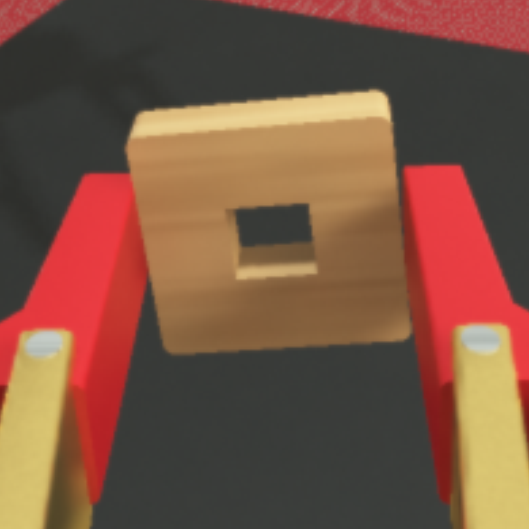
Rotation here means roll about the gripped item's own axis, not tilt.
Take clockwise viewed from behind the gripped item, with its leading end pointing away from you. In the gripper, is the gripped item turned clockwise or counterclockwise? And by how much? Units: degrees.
Counterclockwise, 4°
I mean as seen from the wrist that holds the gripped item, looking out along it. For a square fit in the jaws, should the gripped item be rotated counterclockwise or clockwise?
Clockwise
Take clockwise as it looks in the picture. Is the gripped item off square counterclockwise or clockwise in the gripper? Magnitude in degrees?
Counterclockwise, 4°
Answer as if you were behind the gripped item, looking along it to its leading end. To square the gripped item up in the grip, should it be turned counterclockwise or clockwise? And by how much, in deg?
Clockwise, 4°
